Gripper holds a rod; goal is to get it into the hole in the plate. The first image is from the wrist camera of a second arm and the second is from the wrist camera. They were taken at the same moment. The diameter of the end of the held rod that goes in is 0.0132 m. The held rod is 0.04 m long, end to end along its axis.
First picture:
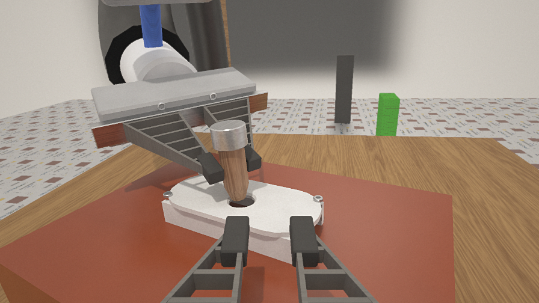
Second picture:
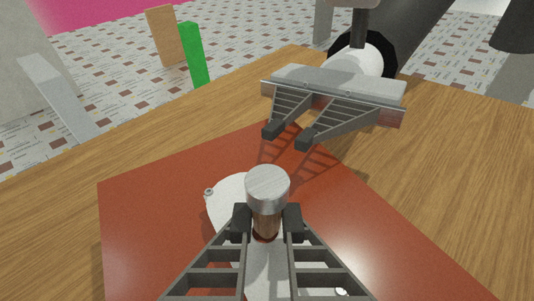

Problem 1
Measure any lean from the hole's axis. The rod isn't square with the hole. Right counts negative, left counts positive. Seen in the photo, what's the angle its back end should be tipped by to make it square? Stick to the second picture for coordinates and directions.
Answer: 2°
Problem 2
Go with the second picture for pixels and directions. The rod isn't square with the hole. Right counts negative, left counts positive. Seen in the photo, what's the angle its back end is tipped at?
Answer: -2°
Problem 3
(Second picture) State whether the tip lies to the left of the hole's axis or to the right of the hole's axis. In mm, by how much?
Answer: 1 mm right
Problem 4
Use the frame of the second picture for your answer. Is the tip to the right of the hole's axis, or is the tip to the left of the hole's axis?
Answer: right
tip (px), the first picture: (238, 197)
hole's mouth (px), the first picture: (241, 199)
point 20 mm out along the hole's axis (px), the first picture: (238, 165)
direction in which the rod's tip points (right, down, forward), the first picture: [0.09, 0.93, 0.36]
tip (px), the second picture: (267, 231)
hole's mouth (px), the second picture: (265, 229)
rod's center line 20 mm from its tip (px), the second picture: (267, 209)
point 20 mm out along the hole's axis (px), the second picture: (262, 206)
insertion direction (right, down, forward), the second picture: [0.04, 0.73, 0.68]
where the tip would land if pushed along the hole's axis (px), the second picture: (267, 232)
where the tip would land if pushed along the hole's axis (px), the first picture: (238, 198)
